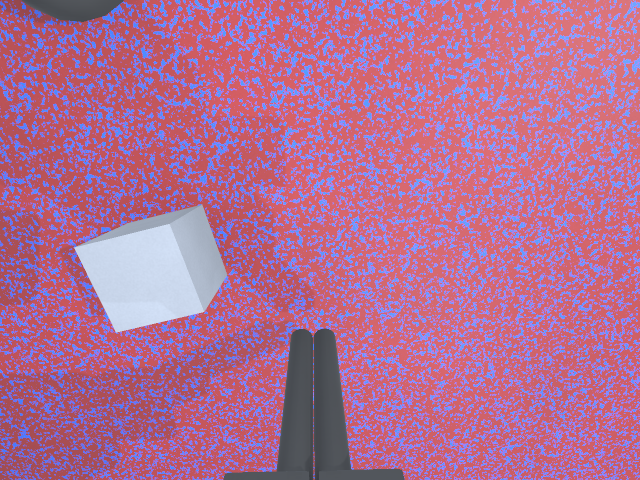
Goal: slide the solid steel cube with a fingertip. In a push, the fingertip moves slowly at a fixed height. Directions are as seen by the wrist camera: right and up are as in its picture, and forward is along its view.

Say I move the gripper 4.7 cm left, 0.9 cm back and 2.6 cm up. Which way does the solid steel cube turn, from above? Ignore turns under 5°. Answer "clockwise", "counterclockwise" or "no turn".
no turn
